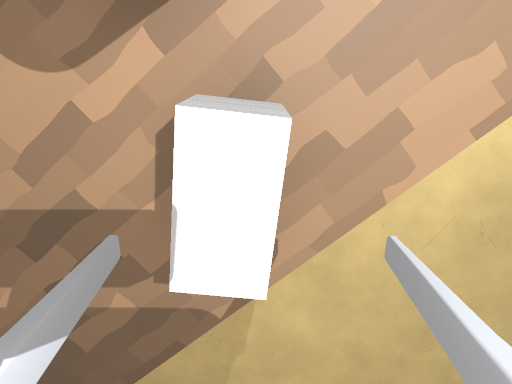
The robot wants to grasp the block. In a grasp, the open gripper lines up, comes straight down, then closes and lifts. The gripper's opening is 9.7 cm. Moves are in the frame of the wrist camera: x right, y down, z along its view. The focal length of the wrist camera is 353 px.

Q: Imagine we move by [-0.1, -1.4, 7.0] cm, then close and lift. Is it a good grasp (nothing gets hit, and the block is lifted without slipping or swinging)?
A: Yes.

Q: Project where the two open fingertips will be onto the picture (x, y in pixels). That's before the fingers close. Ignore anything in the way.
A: [165, 200] and [338, 201]

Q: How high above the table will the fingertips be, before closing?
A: 4.2 cm
